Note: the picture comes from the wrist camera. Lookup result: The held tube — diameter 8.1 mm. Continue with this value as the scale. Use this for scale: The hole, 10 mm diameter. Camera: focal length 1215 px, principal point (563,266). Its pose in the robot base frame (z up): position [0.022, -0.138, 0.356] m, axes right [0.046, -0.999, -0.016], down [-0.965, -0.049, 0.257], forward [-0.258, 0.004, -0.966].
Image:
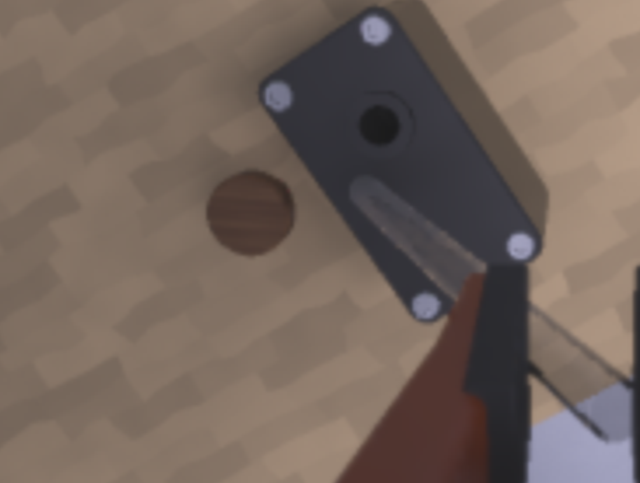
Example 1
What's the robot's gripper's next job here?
Swing the held tube's tail end 21° left, pivoting on its tip. Shift the held tube 0.0038 m right and 0.0159 m up in the image. Then guide it straight in.
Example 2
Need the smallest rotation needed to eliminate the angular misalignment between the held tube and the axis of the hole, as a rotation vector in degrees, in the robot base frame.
[-21, -2, 0]
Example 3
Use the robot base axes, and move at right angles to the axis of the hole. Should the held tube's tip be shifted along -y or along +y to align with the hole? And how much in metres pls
0.0031 m -y
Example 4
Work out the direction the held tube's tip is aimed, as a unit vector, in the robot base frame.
[-0.04, 0.35, -0.94]
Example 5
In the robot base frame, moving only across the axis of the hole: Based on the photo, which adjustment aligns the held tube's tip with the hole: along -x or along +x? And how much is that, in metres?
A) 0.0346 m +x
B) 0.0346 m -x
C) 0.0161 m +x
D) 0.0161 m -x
C
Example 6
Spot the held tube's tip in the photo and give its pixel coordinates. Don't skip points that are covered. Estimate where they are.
(365,191)
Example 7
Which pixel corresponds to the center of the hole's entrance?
(379,125)
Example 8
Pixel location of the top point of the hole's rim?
(378,105)
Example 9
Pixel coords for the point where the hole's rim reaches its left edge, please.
(358,125)
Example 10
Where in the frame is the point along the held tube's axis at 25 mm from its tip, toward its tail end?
(386,209)
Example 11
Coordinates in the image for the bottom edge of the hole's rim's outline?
(380,146)
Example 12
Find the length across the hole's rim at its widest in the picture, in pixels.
42
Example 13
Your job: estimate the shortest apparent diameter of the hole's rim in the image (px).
40
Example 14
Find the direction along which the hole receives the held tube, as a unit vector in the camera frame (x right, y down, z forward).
[0.02, -0.26, 0.97]
